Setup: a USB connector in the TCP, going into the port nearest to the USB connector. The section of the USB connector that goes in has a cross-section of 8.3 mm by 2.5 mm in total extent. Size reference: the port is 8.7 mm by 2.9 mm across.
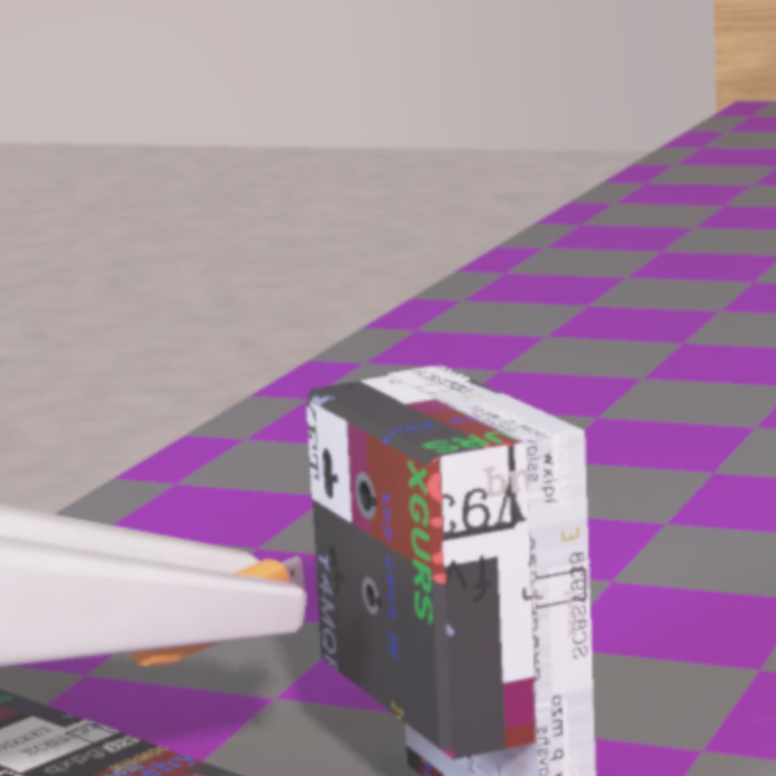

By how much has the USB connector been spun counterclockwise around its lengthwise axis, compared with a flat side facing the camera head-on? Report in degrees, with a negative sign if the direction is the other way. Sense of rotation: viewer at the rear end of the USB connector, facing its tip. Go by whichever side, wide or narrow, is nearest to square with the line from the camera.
-25.8
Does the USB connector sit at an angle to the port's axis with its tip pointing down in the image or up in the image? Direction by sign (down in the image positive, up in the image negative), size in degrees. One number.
-9.3
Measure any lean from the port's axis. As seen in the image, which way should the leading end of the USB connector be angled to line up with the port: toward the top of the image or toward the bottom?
bottom
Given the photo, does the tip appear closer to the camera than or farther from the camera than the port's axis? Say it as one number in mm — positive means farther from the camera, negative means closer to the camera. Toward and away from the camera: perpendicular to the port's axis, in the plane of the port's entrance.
1.0
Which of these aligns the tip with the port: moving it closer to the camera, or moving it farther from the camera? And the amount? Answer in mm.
closer, 1.0 mm
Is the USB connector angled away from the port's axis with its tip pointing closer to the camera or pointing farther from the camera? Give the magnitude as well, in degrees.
farther, 23.0°
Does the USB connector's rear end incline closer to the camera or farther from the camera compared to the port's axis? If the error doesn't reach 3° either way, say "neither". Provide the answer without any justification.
closer
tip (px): (299, 575)
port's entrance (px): (333, 570)
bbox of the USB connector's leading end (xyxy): [293, 556, 305, 595]
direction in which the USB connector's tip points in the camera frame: [0.72, -0.21, 0.66]
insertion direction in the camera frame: [0.94, -0.13, 0.31]
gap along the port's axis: 7.2 mm
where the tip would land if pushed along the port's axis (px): (331, 570)
